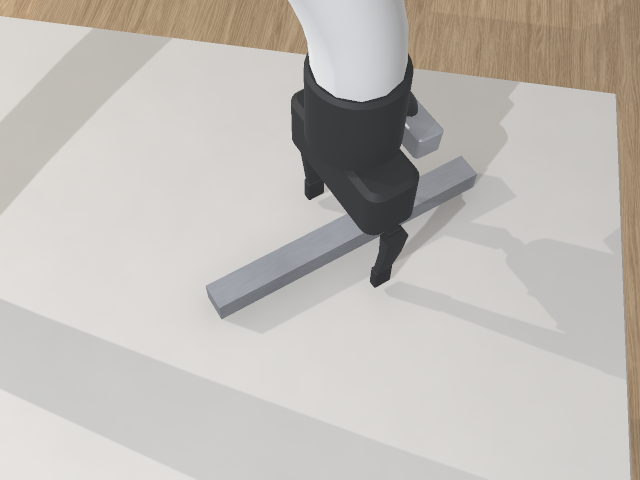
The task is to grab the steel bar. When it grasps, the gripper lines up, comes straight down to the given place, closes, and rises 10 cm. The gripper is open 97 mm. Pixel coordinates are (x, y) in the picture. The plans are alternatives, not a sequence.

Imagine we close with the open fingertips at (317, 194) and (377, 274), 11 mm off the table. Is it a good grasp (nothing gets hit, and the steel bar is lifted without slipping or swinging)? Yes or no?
Yes

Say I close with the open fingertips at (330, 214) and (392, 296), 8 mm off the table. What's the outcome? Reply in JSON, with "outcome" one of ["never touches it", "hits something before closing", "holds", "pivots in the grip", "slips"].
{"outcome": "holds"}

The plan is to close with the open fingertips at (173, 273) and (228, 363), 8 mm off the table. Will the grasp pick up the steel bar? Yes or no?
No

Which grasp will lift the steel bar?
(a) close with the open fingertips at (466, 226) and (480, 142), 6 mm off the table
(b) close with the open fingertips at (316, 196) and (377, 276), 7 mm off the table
(b)

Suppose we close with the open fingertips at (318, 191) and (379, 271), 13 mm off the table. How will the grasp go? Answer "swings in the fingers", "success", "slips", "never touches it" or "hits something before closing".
success

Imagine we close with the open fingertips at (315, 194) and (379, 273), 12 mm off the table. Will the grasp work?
Yes
